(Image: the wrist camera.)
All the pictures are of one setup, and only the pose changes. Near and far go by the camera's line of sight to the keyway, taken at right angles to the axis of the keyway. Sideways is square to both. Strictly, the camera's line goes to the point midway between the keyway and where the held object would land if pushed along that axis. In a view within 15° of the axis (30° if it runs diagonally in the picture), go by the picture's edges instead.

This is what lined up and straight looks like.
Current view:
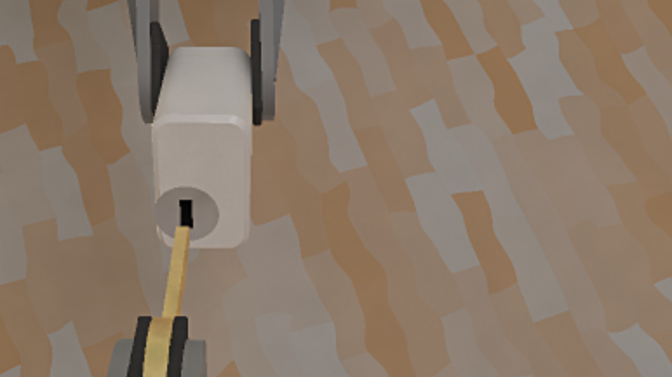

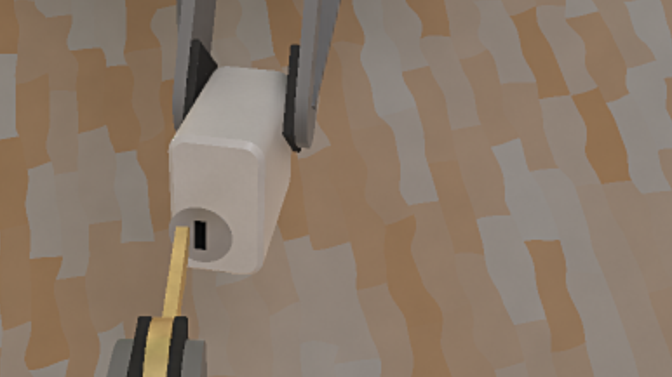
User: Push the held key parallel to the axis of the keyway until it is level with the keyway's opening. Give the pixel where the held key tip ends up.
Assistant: x=188, y=221
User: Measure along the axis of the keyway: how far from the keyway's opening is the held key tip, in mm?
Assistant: 3.2 mm

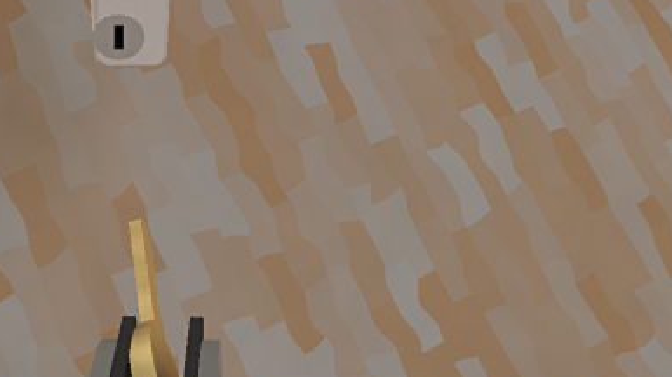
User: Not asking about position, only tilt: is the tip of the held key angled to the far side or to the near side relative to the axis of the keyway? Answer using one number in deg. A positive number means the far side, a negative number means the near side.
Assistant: 3
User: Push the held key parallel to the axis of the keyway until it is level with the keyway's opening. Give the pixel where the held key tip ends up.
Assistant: x=119, y=43
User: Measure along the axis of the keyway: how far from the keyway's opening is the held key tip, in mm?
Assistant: 65.9 mm

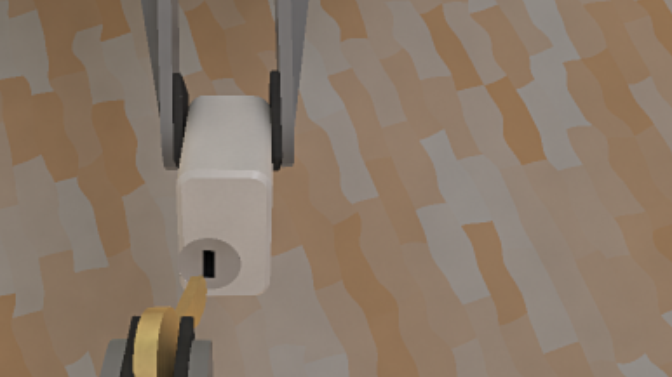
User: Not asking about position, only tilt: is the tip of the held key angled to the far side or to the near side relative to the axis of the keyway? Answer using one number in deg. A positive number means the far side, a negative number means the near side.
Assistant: 19
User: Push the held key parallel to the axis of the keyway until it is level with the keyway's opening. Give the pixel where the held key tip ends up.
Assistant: x=202, y=267
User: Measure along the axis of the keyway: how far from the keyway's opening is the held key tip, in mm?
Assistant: 5.8 mm
